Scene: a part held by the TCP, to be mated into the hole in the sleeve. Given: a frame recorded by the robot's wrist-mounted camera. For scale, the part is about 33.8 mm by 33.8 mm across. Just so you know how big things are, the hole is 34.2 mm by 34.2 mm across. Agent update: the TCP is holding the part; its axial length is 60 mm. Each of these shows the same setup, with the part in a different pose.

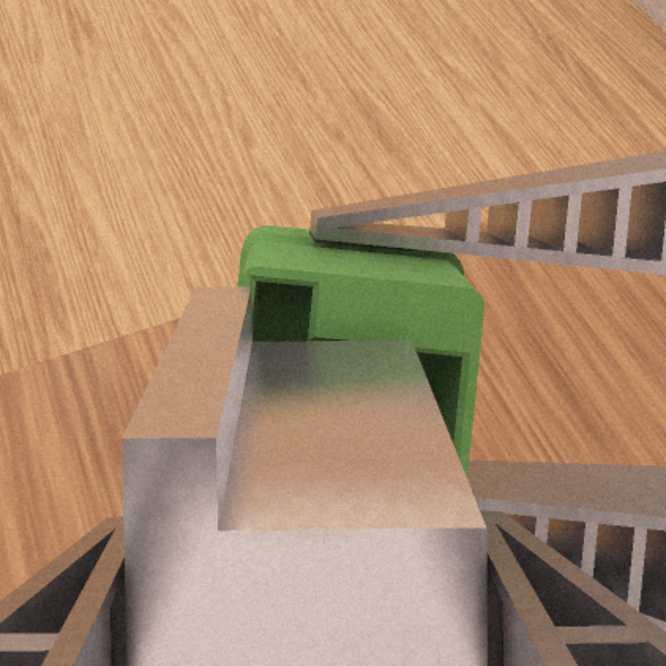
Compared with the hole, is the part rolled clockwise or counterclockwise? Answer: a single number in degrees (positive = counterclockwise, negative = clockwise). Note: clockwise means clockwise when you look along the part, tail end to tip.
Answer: 7
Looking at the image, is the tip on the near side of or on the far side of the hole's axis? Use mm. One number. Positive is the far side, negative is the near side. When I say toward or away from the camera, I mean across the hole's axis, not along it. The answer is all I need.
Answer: -2.6
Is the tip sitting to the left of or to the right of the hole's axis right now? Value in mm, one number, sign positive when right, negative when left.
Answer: -7.3
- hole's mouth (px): [351, 399]

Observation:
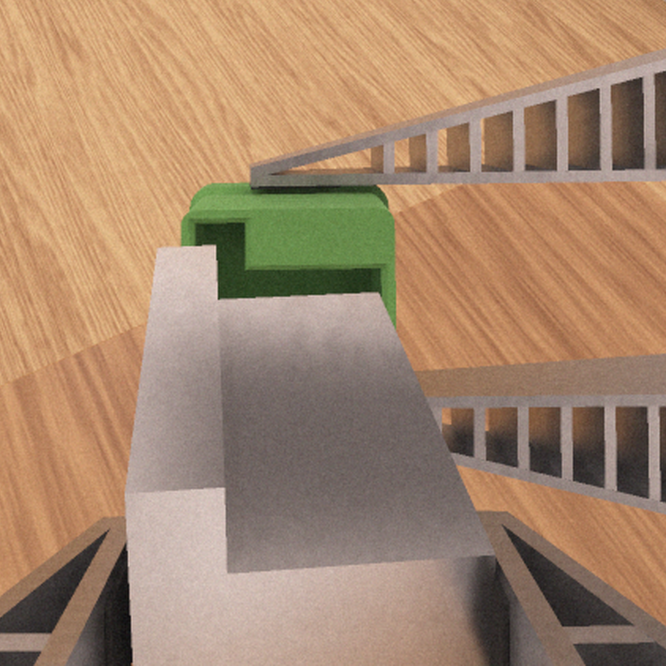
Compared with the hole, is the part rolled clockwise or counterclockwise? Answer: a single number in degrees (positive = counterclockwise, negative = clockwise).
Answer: 0
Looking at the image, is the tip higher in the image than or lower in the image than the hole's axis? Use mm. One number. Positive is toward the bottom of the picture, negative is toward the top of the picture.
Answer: -1.5
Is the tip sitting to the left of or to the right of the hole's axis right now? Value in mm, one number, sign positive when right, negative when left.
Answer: -2.6
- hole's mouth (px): [289, 316]

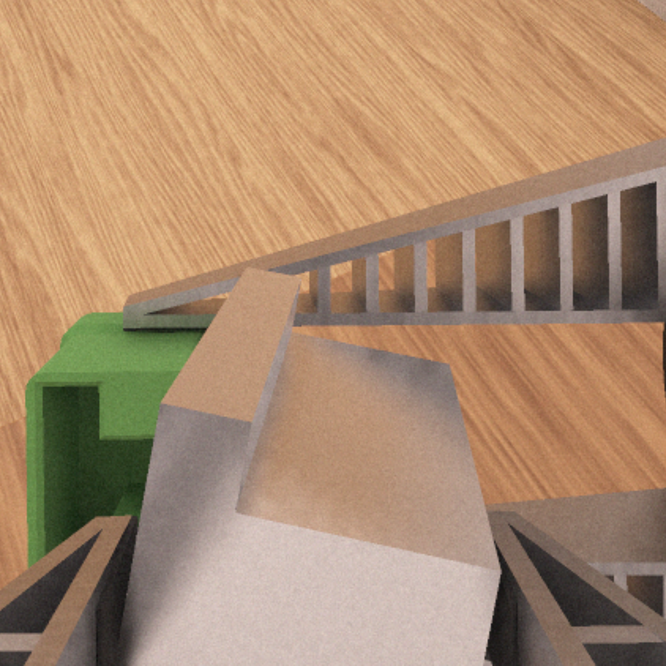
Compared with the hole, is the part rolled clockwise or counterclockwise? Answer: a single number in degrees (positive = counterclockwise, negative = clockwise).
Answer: -11
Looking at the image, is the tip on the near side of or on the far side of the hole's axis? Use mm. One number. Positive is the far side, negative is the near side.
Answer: -23.1
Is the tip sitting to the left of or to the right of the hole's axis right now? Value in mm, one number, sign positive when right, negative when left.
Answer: 26.1
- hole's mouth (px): [147, 492]

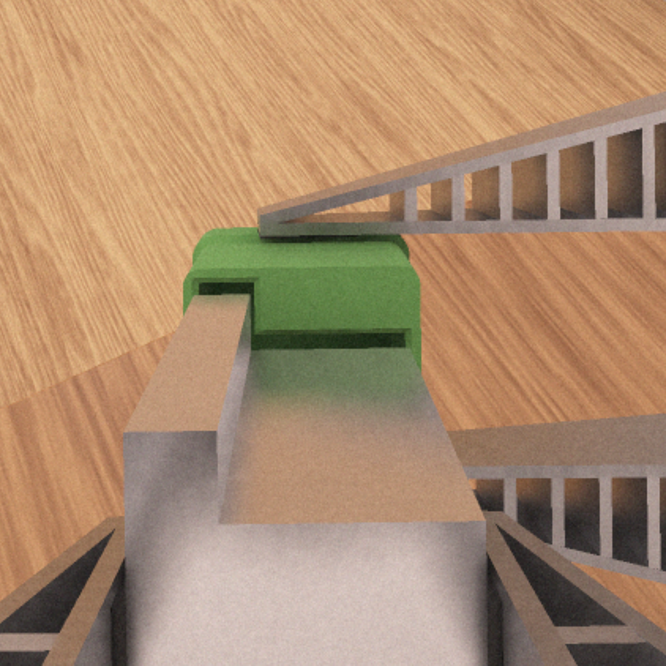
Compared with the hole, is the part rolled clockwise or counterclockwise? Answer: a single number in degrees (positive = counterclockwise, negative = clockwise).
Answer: 0
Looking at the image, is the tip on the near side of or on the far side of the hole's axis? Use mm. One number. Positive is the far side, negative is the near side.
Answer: 0.0
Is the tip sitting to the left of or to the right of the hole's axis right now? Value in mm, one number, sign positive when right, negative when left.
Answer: 0.0
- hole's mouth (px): [303, 386]

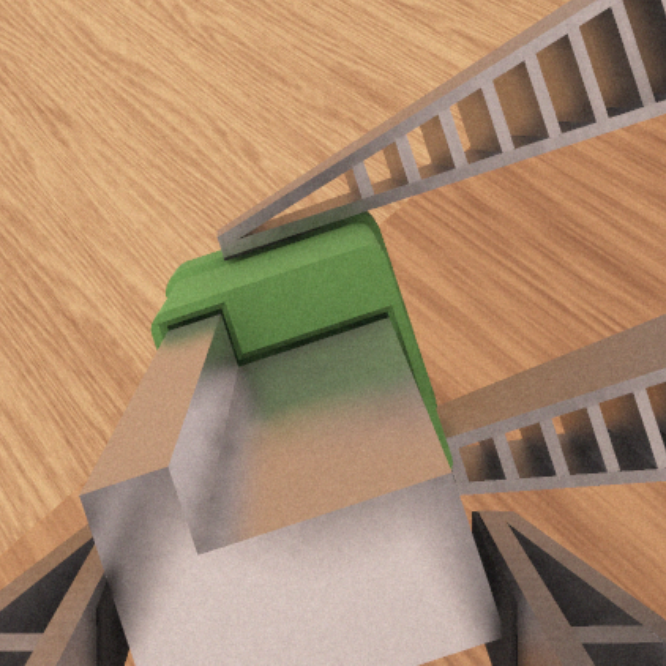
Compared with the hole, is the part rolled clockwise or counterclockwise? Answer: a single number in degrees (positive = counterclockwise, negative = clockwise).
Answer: 0
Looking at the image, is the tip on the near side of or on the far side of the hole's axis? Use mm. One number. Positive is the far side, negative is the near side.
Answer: 0.1
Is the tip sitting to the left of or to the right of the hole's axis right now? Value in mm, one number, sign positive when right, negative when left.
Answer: 0.2
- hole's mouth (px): [301, 396]

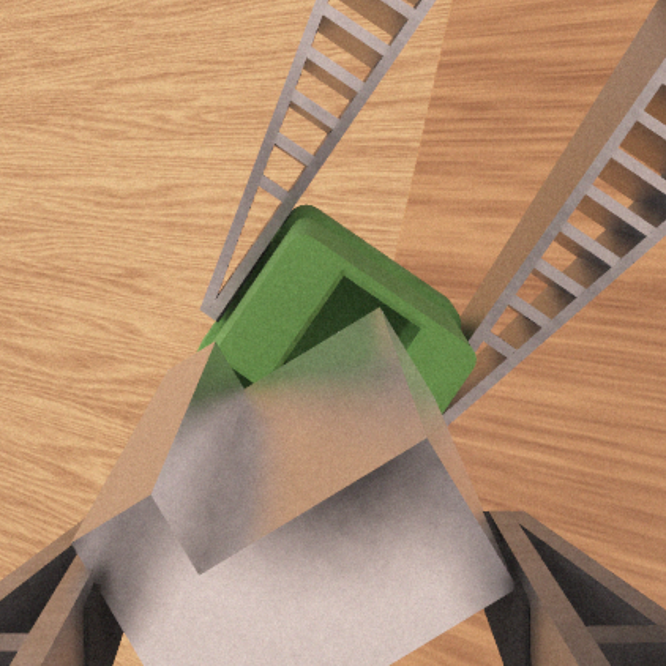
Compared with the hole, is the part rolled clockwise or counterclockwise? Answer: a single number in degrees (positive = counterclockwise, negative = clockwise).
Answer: -24
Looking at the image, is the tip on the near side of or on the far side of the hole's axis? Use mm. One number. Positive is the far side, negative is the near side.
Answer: -1.7
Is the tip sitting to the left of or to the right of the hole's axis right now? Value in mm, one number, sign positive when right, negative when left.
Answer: -2.3
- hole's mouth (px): [328, 382]

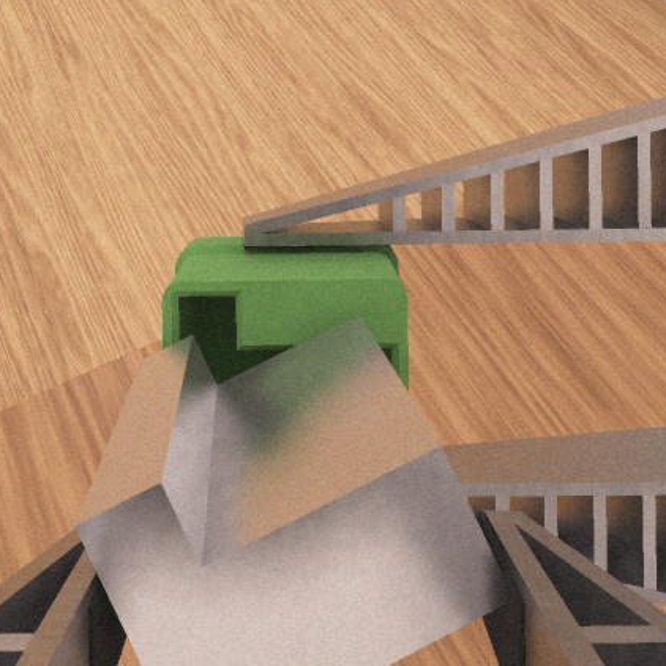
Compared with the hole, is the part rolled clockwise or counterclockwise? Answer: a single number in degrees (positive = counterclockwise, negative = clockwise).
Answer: 25
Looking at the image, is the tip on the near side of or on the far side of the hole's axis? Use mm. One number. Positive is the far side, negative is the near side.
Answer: 0.0
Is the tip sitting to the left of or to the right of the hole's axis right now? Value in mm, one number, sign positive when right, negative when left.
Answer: 0.0
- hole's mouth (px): [286, 403]
